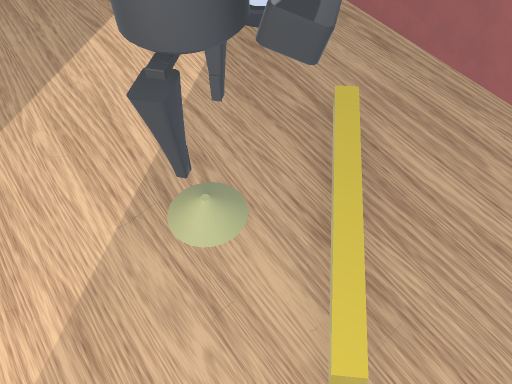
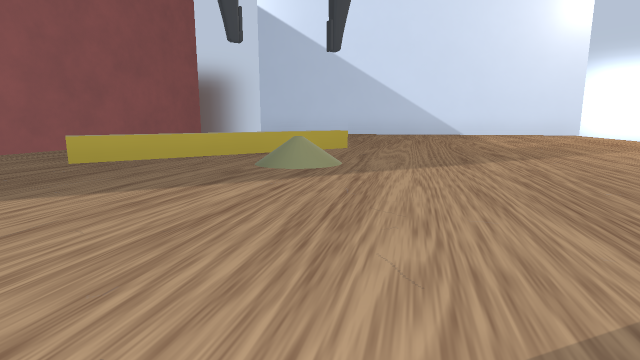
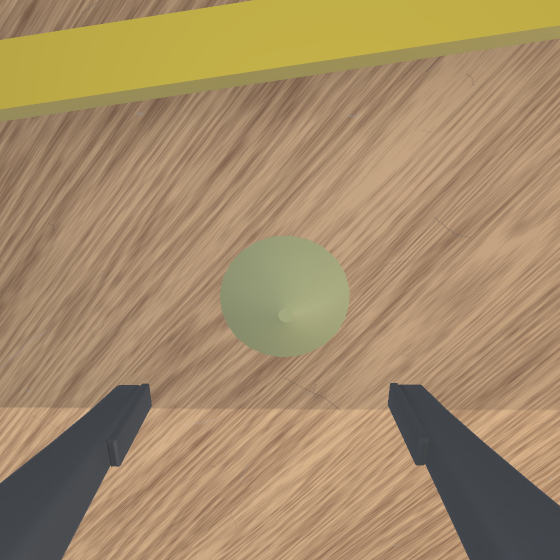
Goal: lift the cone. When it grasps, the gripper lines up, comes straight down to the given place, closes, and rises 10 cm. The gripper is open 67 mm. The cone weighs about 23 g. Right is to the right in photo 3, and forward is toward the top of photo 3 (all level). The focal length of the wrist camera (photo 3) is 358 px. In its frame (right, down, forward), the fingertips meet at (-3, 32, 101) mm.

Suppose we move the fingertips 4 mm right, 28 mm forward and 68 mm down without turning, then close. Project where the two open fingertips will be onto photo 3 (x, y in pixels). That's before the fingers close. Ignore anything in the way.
(205, 244) and (357, 244)

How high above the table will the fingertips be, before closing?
17 mm

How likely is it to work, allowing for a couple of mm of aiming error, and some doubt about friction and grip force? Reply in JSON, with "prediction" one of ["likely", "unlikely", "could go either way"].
{"prediction": "unlikely"}
